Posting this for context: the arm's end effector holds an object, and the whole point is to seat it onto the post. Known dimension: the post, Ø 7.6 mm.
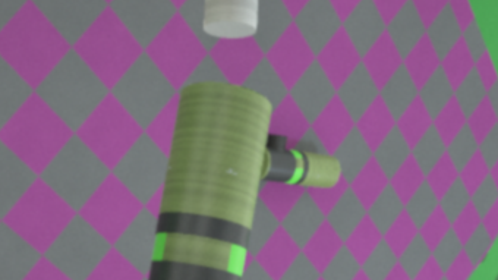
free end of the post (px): [229, 29]
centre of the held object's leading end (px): [226, 99]
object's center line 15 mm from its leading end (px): [208, 200]
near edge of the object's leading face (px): [228, 82]
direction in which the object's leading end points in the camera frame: [0.17, -0.98, 0.05]
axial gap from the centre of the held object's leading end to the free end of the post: 0.0098 m
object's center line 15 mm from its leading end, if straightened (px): [220, 203]
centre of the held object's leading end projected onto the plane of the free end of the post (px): [229, 29]
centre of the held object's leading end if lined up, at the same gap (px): [226, 99]

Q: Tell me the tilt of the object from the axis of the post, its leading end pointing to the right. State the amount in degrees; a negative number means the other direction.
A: 7

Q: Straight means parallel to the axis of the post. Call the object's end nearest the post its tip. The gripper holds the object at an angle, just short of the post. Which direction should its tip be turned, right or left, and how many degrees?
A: Left, 7 degrees

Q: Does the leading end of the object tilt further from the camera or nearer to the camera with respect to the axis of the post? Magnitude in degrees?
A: 8 deg further

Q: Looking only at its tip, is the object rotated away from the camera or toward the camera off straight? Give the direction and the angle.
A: Away from the camera, 8°
